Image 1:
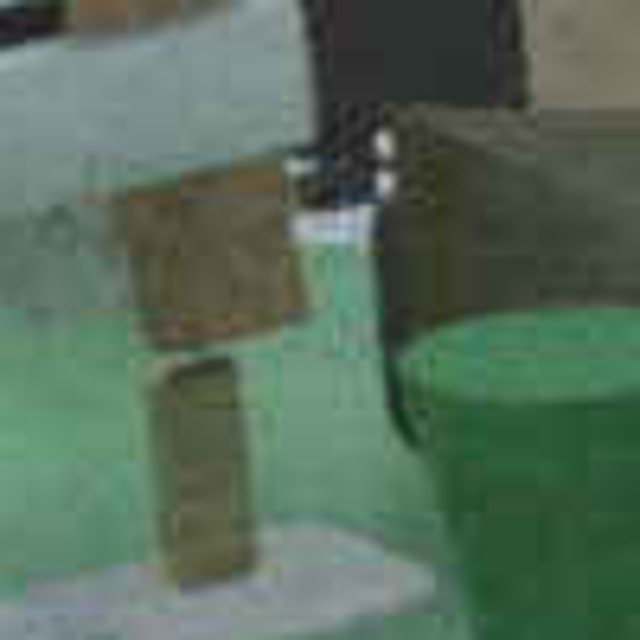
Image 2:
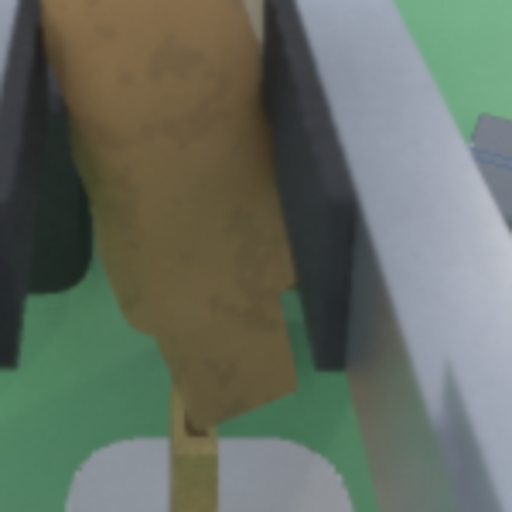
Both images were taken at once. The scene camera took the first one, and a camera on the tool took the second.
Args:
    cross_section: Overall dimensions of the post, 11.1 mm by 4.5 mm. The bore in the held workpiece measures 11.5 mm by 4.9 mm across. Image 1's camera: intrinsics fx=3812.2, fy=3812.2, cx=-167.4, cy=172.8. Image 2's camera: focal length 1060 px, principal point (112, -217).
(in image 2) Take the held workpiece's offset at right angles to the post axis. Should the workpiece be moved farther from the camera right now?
No
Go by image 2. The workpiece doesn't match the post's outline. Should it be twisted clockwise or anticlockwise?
clockwise
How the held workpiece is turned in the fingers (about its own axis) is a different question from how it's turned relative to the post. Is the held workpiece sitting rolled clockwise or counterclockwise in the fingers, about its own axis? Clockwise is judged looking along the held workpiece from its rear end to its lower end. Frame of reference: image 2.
Counterclockwise
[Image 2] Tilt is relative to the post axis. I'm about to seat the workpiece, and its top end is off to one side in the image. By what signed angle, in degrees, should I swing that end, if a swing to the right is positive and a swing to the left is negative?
12°
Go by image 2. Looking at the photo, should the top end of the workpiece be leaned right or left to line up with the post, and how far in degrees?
Right, 12°
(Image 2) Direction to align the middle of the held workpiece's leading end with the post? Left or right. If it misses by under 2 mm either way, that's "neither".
Left
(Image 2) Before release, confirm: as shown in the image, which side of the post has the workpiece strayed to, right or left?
Right
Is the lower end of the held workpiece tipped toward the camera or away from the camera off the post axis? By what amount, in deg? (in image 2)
Away, 2°
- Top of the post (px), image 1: (189, 361)
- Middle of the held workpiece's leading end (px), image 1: (230, 337)
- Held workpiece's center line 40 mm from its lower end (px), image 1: (161, 18)
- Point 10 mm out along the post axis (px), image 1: (181, 283)
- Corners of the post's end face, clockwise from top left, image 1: (153, 367), (216, 352), (225, 355), (163, 371)
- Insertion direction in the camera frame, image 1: [0.12, 0.97, 0.20]
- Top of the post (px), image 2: (193, 401)
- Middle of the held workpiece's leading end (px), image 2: (217, 350)
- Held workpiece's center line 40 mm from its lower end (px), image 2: (145, 35)
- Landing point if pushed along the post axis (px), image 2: (216, 369)
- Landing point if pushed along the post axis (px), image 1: (232, 358)
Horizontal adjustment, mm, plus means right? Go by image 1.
-5.3 mm
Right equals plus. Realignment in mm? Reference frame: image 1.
-5.3 mm
